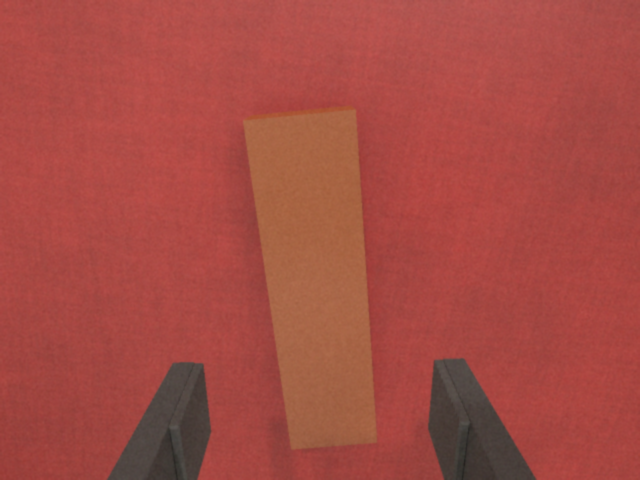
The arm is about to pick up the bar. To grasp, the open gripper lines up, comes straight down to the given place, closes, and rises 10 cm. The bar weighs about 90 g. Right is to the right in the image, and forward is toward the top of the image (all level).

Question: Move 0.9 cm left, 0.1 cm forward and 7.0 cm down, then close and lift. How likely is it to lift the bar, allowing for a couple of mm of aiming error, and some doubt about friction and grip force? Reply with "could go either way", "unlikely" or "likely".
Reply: could go either way
